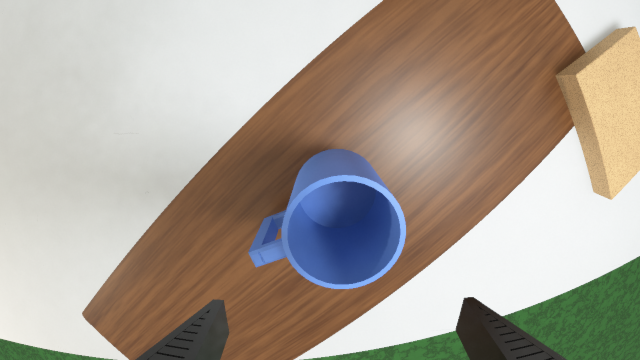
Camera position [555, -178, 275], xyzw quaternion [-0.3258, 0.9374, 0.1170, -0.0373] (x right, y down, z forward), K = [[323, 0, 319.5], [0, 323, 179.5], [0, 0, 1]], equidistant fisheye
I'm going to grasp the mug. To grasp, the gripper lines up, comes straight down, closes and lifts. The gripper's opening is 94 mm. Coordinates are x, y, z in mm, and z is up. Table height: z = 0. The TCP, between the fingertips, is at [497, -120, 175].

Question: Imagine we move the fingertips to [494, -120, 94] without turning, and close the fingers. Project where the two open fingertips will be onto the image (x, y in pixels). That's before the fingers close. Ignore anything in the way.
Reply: [265, 239] and [415, 239]

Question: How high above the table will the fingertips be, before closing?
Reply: 94 mm

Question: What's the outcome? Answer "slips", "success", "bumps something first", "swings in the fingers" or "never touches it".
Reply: success

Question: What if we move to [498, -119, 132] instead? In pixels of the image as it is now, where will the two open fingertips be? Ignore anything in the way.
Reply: [245, 266] and [427, 266]

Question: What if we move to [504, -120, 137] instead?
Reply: [235, 263] and [424, 263]

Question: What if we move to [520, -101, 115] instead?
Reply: [205, 250] and [370, 254]

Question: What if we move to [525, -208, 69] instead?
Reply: [314, 92] and [455, 98]
